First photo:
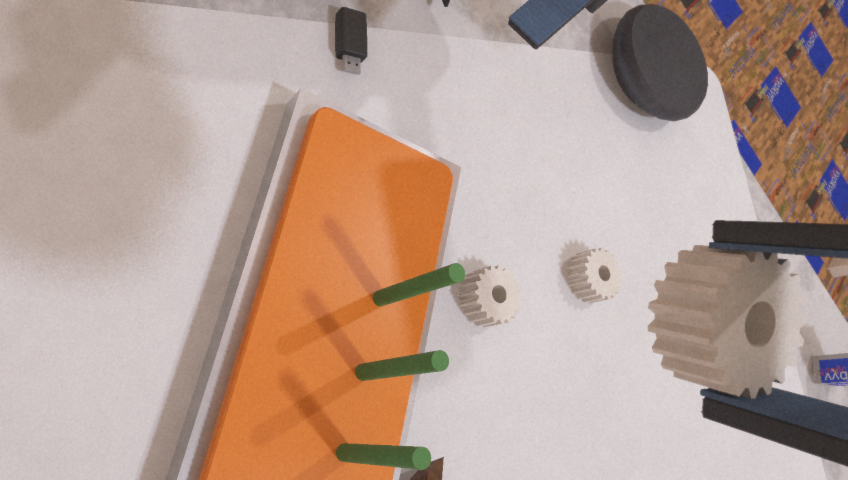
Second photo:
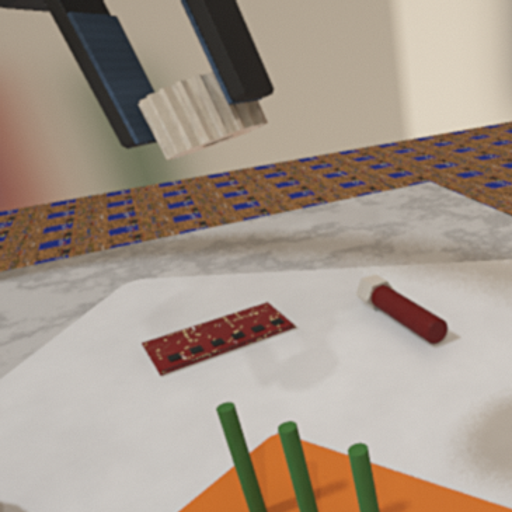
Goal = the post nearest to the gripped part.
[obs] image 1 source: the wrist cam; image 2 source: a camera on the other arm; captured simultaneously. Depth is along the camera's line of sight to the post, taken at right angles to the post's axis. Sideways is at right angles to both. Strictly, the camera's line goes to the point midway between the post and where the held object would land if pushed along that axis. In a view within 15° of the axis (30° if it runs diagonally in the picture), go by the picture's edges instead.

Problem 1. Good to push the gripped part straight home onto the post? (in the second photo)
No. Swing the gripped part's back end 12 degrees right and 12 degrees toward the camera, pivoting on its leading end. Shift the gripped part 1.2 mm left and 1.6 mm away from the camera. Then slide it straight on.
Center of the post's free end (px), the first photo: x=440, y=360
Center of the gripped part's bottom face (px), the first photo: x=697, y=312
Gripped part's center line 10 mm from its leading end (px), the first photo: x=744, y=321
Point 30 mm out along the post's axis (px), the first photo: x=503, y=351
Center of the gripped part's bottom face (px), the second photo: x=218, y=141
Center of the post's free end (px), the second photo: x=287, y=426
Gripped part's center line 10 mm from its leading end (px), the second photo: x=198, y=99
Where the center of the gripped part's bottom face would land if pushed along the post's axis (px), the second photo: x=291, y=428
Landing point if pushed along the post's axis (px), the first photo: x=441, y=354
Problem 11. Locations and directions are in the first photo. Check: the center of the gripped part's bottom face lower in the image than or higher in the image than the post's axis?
Higher
